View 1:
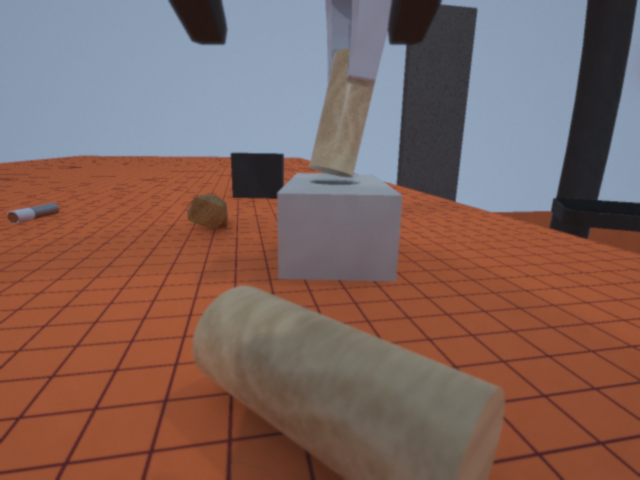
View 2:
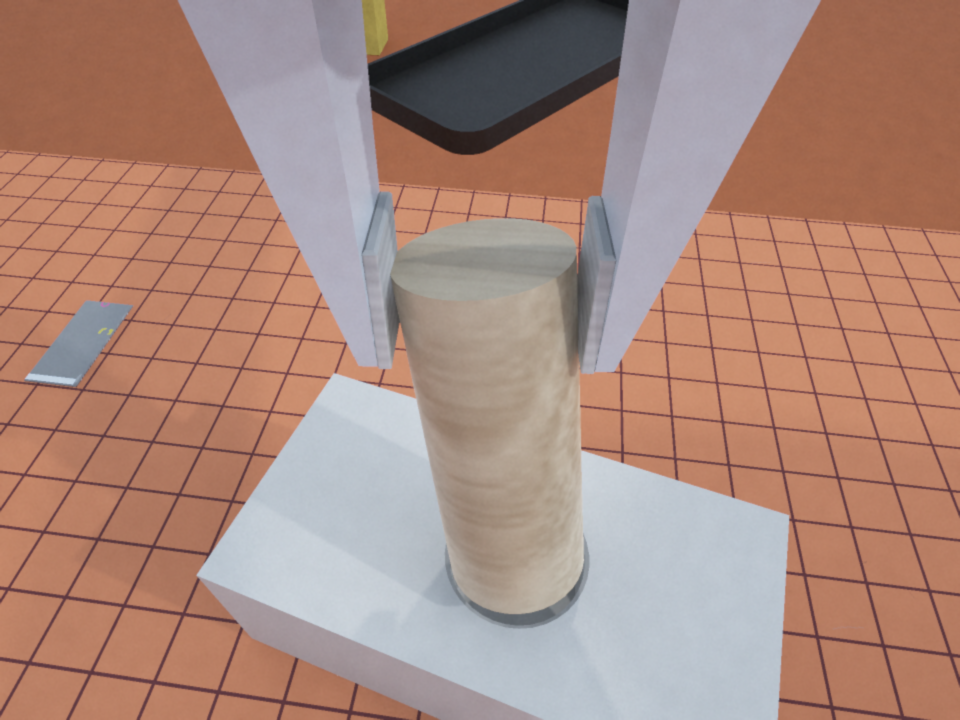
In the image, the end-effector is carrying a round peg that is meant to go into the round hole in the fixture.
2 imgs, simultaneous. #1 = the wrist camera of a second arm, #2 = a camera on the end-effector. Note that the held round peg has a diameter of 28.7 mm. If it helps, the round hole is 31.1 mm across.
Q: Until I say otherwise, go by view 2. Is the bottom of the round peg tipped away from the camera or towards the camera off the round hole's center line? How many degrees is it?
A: Towards, 14 deg
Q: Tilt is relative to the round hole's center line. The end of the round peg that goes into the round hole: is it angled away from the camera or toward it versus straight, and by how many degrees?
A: Toward the camera, 14°
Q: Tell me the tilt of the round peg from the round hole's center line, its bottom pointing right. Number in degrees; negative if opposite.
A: 9
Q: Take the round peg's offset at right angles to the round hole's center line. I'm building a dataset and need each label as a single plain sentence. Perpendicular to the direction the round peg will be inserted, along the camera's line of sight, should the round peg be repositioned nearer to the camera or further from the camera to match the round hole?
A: It should be repositioned further from the camera.
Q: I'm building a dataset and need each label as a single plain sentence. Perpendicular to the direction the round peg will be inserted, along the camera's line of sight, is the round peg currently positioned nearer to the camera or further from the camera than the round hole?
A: It is positioned nearer to the camera.
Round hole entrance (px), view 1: (335, 182)
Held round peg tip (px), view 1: (331, 171)
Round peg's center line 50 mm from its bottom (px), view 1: (349, 93)
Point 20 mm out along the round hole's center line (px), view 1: (336, 150)
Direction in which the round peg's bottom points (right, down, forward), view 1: [-0.23, 0.97, 0.06]
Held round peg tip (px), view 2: (516, 554)
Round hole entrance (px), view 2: (516, 553)
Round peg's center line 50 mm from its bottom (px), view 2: (494, 366)
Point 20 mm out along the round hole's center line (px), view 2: (522, 513)
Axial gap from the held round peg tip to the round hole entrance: 7 mm
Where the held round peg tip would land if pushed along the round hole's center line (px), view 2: (515, 566)
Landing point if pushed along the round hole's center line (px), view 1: (330, 182)
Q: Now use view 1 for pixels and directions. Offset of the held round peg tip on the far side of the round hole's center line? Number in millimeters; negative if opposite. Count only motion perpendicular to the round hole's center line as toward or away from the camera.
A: -1
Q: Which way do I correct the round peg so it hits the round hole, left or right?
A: right
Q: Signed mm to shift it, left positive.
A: -3 mm
